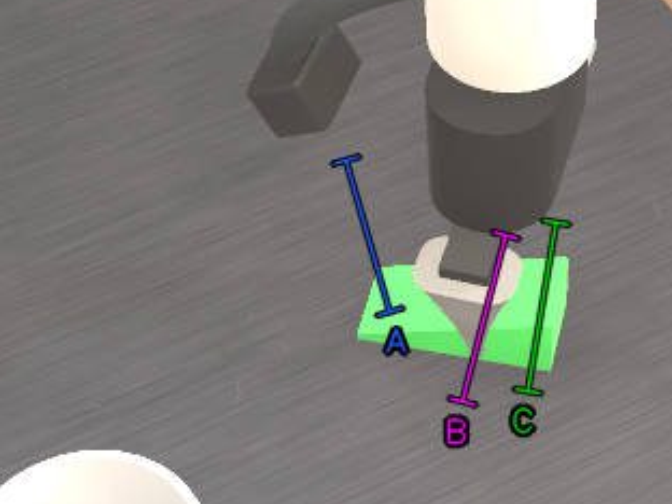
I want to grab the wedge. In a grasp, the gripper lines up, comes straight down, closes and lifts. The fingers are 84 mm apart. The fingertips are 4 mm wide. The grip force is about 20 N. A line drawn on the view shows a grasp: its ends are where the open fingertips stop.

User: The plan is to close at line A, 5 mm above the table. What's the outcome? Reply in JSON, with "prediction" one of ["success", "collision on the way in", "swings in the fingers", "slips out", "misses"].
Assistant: {"prediction": "collision on the way in"}
